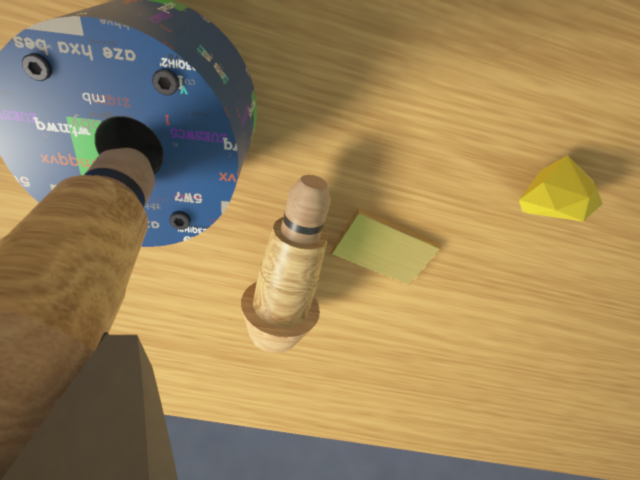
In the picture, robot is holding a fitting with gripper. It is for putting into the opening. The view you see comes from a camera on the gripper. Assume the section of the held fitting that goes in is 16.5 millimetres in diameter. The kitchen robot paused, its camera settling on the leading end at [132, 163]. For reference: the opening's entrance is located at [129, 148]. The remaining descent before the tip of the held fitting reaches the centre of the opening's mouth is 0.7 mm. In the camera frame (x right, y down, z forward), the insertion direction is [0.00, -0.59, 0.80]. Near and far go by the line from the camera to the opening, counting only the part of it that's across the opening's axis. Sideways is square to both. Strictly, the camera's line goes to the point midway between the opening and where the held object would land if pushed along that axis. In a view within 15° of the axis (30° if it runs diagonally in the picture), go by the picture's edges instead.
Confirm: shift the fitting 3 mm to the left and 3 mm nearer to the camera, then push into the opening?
Not yet. Swing the fitting's tail end 4.4 degrees to the left and 3.9 degrees nearer to the camera, pivoting on its leading end. Then make that move, and push it straight in.
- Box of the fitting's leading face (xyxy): [113, 148, 150, 178]
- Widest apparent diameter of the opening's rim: 72 px
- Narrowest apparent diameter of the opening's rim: 54 px
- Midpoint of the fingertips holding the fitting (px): [11, 348]
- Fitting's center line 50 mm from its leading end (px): [50, 294]
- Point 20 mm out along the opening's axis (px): [99, 181]
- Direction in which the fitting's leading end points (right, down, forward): [0.00, -0.67, 0.74]
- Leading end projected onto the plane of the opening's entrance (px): [133, 162]
